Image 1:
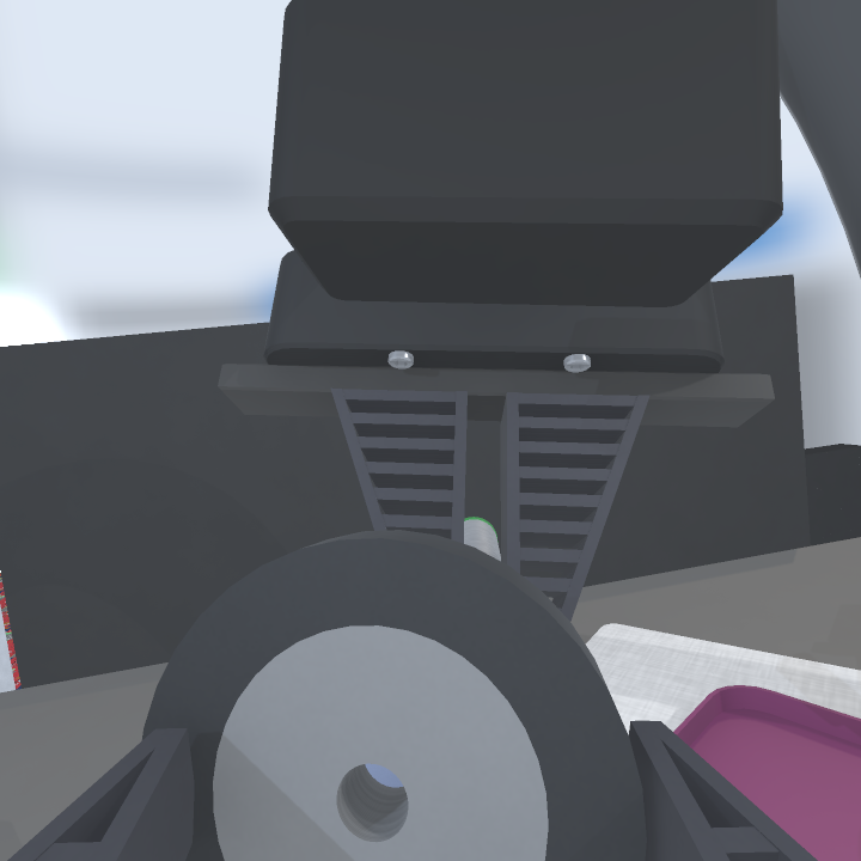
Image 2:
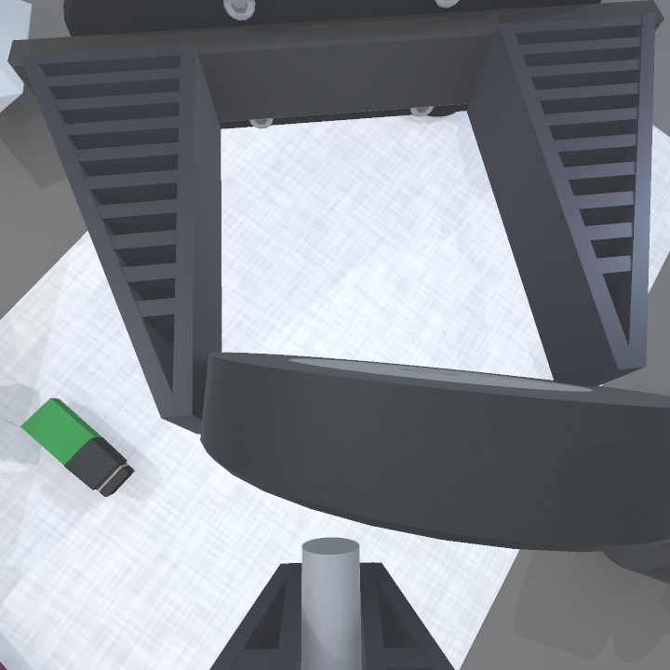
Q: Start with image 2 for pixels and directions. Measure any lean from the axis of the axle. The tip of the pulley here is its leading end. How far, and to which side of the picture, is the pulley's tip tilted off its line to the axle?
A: 6.7° to the left
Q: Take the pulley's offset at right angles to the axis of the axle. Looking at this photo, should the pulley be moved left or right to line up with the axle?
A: It should be moved left.
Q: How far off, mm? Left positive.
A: -12 mm
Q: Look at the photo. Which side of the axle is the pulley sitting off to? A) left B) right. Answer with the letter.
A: B
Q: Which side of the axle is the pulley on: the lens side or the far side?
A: the lens side
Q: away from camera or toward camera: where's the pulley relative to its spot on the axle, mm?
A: toward camera, 2 mm
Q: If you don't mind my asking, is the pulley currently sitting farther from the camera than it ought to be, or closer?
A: closer
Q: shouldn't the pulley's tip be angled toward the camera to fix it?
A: yes
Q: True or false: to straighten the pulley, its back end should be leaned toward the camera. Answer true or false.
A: false
